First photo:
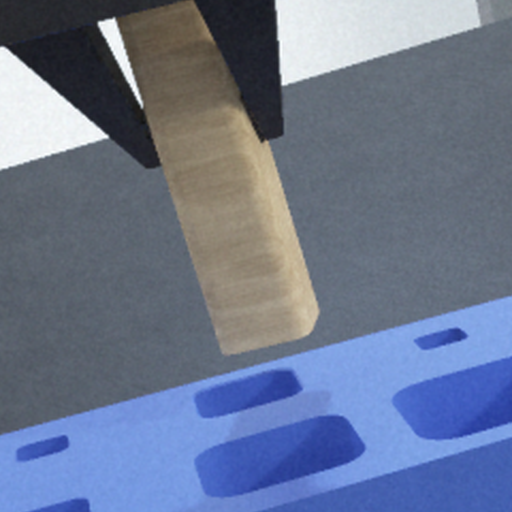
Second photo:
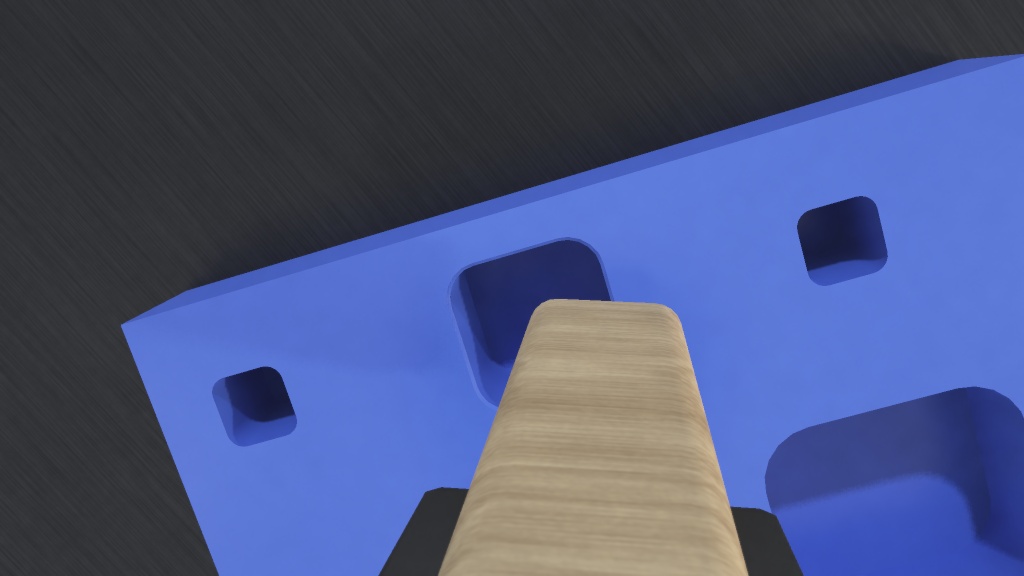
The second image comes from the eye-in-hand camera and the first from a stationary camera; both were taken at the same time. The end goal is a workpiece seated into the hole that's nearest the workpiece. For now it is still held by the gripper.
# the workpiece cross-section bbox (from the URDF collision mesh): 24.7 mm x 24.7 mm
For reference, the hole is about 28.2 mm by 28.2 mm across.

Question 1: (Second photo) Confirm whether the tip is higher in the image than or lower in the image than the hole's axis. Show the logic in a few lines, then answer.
Tip at (603, 373), hole at (537, 327)
Gap along the axis ≈ 16.6 mm
Pushed straight in, it lands at (599, 347)
Its miss has a component of 18.9 px down in the image
Scale that way ≈ 5.31 px/mm
Offset = 18.9 / 5.31 = 3.6 mm
=> lower
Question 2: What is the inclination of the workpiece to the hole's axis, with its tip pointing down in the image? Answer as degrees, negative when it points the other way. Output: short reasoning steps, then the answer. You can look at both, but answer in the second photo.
Tip at (603, 373)
50 mm back along its center line: (597, 511)
If it were straight, that would be at (622, 505)
The difference has a component of 6.8 px down in the image
At about 8.31 px/mm, that's 6.8 / 8.31 = 0.8 mm
Its back end leans asin(0.8 / 50) = 1° that way, so its tip points up in the image
=> -1
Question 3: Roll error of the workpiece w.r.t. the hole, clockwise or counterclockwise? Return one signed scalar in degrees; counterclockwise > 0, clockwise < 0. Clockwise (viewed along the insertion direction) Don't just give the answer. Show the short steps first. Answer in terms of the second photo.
Across its tip, its midline runs from (528, 369) to (679, 377)
Matched to the hole, that would run from (531, 392) to (676, 355)
So it's rolled about 18° clockwise
=> -18
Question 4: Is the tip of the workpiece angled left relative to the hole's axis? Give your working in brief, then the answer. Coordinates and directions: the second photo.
Tip at (603, 373)
50 mm back along its center line: (597, 511)
If it were straight, that would be at (622, 505)
The difference has a component of 25.0 px left
At about 8.98 px/mm, that's 25.0 / 8.98 = 2.8 mm
Its back end leans asin(2.8 / 50) = 3° that way, so its tip points right
=> no
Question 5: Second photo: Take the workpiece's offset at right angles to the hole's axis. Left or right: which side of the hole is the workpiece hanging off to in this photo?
right
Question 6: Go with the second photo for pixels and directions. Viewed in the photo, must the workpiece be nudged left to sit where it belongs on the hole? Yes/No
Yes
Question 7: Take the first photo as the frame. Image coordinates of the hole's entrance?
(247, 392)
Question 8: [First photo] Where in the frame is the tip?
(271, 331)
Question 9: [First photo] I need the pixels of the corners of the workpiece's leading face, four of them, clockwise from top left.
(235, 327), (321, 307), (309, 336), (219, 357)
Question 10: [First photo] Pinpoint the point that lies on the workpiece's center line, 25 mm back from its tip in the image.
(244, 244)
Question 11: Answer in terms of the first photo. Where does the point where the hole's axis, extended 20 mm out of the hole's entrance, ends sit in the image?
(230, 323)
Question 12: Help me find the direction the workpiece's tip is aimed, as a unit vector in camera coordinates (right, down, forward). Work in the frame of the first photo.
[0.24, 0.93, 0.29]
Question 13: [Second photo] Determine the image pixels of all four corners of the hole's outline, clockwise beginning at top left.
(440, 275), (591, 232), (633, 378), (486, 418)
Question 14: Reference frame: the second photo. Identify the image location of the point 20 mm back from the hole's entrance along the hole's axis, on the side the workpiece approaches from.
(534, 357)
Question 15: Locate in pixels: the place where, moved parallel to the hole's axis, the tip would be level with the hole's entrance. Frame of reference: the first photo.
(285, 389)
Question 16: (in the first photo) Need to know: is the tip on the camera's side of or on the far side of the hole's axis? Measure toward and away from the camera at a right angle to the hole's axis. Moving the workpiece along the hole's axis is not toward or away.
camera's side
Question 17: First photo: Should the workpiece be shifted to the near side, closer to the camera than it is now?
No
